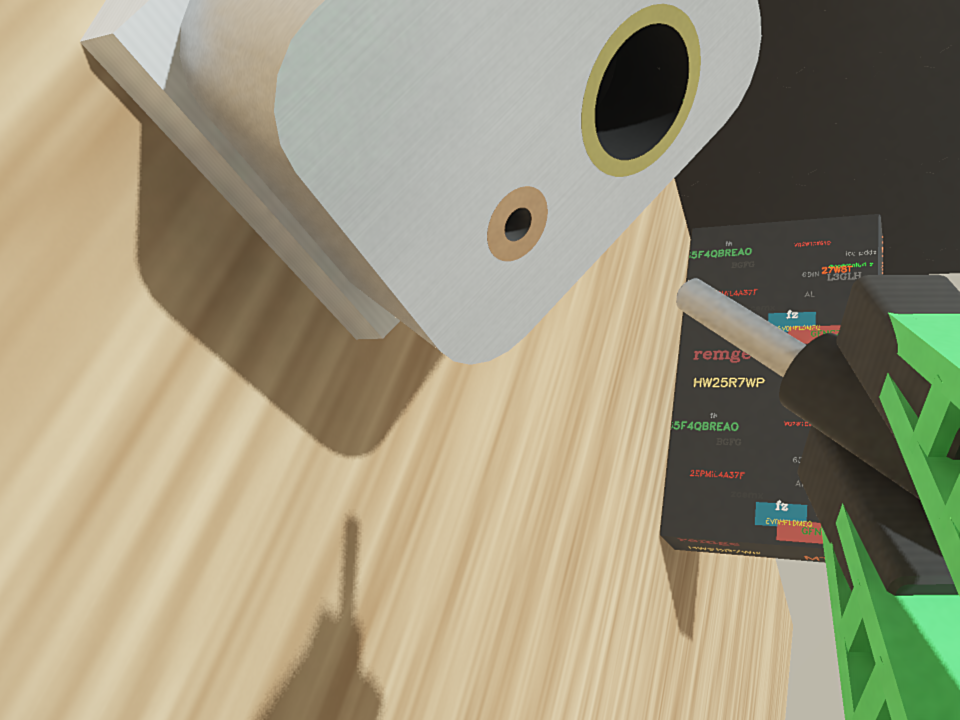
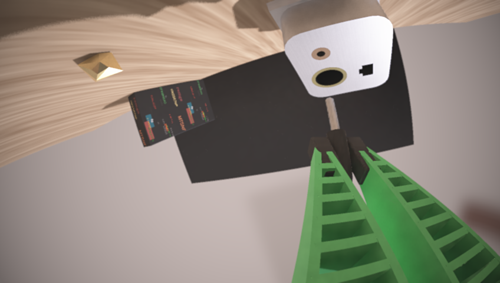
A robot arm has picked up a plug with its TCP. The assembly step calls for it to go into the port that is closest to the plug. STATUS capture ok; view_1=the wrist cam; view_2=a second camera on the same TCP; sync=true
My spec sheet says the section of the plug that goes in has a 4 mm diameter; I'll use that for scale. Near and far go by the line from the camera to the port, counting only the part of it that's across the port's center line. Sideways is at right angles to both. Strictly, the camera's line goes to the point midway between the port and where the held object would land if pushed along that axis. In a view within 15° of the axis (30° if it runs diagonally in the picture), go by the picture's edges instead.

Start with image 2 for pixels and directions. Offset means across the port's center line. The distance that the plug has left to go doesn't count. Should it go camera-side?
Yes.

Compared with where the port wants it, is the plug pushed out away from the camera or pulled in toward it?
Pushed out

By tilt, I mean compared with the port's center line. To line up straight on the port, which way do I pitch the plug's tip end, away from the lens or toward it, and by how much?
Toward the lens, 5°

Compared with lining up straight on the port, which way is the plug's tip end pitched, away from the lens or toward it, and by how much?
Away from the lens, 5°

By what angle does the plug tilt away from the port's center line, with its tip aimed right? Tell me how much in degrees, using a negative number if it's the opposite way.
-2

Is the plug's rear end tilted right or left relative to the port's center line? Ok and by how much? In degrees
right, 2 deg

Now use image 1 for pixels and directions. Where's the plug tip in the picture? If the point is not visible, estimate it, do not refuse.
(685, 291)

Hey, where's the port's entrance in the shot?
(517, 224)

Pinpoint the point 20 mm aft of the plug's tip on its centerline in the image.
(826, 381)

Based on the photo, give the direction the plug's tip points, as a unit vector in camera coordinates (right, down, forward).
[-0.55, -0.50, 0.67]

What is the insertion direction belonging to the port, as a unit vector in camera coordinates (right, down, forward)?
[-0.62, -0.46, 0.63]

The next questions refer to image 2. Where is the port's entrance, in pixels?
(321, 53)

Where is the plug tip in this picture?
(329, 99)

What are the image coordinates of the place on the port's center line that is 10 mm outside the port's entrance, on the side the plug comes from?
(324, 68)

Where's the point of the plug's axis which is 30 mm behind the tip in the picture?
(340, 158)

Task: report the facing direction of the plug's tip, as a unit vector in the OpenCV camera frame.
[0.00, -0.93, 0.38]

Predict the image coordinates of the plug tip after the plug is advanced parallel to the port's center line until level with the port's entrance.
(320, 57)

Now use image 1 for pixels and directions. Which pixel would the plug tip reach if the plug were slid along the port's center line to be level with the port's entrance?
(537, 212)

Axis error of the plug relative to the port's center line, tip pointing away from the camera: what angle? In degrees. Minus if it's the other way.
4

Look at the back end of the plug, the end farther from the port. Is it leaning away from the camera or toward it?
Toward it
